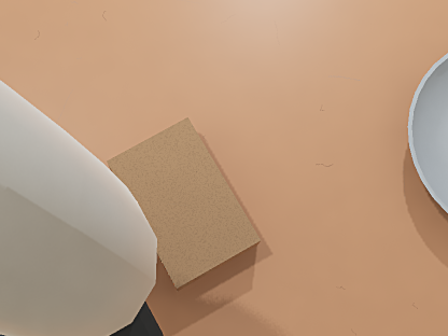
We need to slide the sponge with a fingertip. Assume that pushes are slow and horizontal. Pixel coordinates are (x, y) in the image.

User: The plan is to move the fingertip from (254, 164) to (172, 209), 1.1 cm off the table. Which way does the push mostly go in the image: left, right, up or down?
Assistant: left

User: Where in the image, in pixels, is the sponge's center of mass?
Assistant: (182, 203)

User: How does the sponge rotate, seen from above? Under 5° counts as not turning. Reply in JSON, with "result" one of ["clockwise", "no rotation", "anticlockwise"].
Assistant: {"result": "no rotation"}
